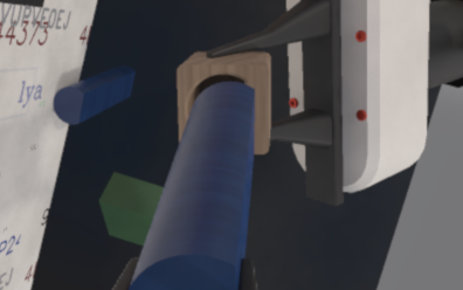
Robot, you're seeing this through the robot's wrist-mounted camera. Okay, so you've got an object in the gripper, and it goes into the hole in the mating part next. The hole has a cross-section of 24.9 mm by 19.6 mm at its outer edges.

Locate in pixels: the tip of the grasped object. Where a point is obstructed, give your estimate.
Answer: [231, 120]
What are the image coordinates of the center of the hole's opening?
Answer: [223, 110]
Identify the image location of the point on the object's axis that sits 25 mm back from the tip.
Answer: [224, 157]
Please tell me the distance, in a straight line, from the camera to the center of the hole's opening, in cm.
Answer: 21.9 cm
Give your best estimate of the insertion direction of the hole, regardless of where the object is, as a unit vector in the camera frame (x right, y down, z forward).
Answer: [0.02, -0.22, 0.98]
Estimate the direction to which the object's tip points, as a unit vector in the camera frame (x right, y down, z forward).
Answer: [0.02, -0.38, 0.92]
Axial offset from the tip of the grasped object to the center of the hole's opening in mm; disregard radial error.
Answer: Can't tell exactly when looking along the axis: probably 21 to 44 mm. A look from the side would settle it.
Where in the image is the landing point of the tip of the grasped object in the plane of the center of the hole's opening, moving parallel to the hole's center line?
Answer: [237, 101]
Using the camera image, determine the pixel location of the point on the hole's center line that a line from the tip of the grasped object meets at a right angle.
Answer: [215, 130]
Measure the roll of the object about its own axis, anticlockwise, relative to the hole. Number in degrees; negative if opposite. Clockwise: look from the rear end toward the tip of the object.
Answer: -1
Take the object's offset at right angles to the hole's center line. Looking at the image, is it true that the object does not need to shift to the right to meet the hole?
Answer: Yes
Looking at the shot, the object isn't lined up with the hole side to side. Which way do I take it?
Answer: Left
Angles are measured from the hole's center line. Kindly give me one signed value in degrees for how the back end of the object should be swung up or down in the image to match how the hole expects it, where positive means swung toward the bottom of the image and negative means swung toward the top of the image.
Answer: -10°
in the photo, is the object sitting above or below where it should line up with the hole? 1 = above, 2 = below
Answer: 1
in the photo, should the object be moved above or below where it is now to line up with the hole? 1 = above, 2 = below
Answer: 2
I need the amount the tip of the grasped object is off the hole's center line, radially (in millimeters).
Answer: 5.8 mm
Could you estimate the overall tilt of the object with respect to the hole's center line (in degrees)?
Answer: 10 degrees
